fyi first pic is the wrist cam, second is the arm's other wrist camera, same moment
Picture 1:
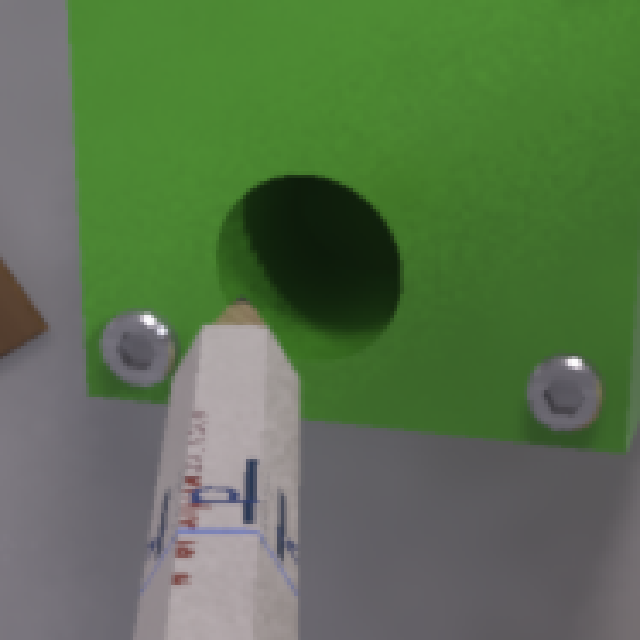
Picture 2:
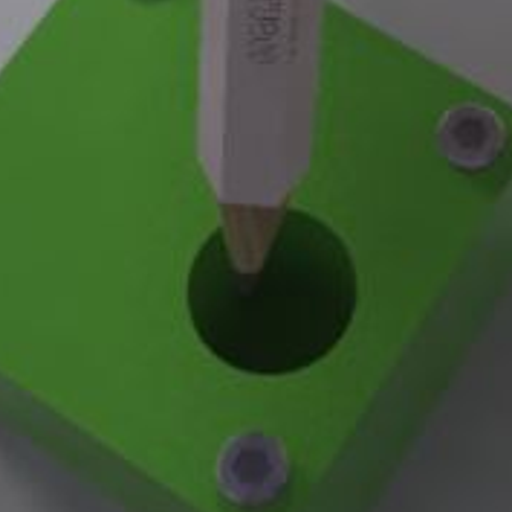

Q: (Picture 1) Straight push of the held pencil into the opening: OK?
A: No. Swing the held pencil's rear end 14.7° to the left, pivoting on its leading end. Shift the held pencil 3.4 mm to the right. Then push it straight in.
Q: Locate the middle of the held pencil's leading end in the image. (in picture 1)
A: (242, 301)
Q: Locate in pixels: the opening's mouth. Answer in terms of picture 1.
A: (308, 269)
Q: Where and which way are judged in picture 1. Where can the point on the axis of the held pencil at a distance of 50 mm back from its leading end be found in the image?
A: (224, 525)
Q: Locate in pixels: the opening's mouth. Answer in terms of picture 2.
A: (271, 289)
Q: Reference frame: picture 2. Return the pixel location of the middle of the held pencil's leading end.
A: (246, 288)
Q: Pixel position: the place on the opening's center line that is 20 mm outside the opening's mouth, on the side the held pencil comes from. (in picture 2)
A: (252, 215)
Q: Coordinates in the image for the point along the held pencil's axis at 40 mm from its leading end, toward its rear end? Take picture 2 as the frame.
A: (261, 15)
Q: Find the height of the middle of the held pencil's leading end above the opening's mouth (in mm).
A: 9.2 mm
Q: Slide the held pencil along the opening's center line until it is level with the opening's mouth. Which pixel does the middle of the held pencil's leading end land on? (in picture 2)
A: (255, 319)
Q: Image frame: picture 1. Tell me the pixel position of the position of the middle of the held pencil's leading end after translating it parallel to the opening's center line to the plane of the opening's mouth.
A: (271, 269)
